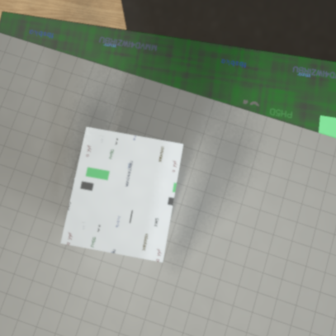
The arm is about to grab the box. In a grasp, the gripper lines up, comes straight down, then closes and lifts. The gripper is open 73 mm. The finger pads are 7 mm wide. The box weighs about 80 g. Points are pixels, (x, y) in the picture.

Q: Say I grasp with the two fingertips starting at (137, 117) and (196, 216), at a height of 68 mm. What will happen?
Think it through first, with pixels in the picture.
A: Way in: clear.
The fingers overlap it by 11 mm from their tips.
They meet a corner or a slope.
That's too steep for friction to hold.
Answer: It slips out as the fingers close.
